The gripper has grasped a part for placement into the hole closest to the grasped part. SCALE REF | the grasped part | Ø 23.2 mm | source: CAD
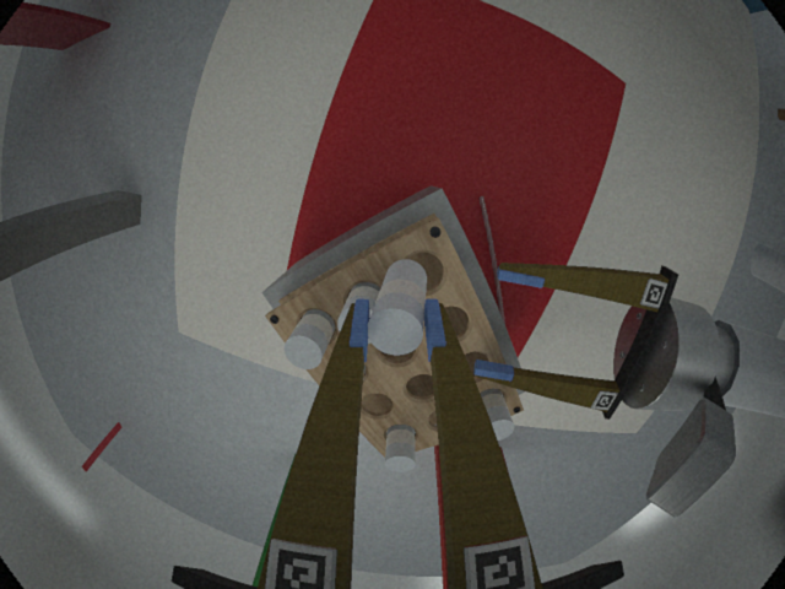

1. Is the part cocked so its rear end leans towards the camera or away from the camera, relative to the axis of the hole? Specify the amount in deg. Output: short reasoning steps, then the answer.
Leading end at (406, 277)
50 mm back along its center line: (396, 325)
If it were straight, that would be at (406, 317)
The difference has a component of 8.2 px away from the camera
At about 2.11 px/mm, that's 8.2 / 2.11 = 3.9 mm
Its rear end leans asin(3.9 / 50) = 4° that way, so its leading end points towards the camera
Answer: 4 degrees away

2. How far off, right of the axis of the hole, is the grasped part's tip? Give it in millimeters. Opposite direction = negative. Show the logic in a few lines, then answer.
Leading end at (406, 277), hole at (423, 273)
Gap along the axis ≈ 4.9 mm
Pushed straight in, it lands at (406, 274)
Its miss has a component of 16.8 px left
Scale that way ≈ 1.7 px/mm
Offset = 16.8 / 1.7 = 9.9 mm
Answer: -9.9

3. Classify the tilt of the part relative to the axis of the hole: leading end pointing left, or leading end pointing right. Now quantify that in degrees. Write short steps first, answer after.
Leading end at (406, 277)
50 mm back along its center line: (396, 325)
If it were straight, that would be at (406, 317)
The difference has a component of 11.7 px left
At about 2.38 px/mm, that's 11.7 / 2.38 = 4.9 mm
Its rear end leans asin(4.9 / 50) = 6° that way, so its leading end points right
Answer: 6 degrees right
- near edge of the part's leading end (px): (404, 260)
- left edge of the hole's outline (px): (402, 275)
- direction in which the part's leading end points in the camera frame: [0.13, -0.46, 0.88]
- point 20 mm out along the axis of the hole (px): (425, 285)
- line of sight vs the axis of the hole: 19 degrees
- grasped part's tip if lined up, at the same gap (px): (423, 276)
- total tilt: 7 degrees
